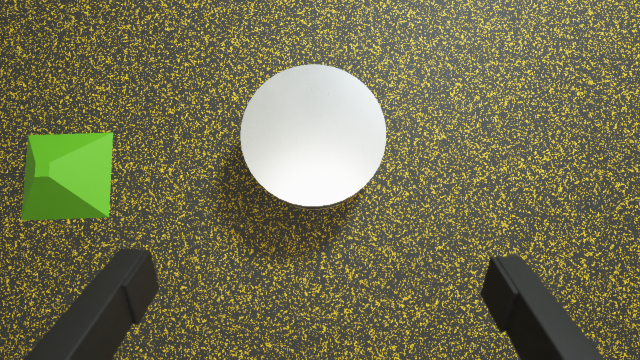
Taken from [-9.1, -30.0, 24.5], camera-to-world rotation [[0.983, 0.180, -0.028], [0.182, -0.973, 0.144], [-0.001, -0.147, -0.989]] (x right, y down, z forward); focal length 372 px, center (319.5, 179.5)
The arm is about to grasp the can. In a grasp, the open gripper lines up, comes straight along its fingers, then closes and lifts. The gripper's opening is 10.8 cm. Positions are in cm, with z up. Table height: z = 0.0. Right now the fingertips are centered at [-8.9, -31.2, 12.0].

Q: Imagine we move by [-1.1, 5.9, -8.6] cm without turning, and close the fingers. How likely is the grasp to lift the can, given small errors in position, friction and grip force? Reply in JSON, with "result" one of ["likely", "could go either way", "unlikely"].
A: {"result": "could go either way"}
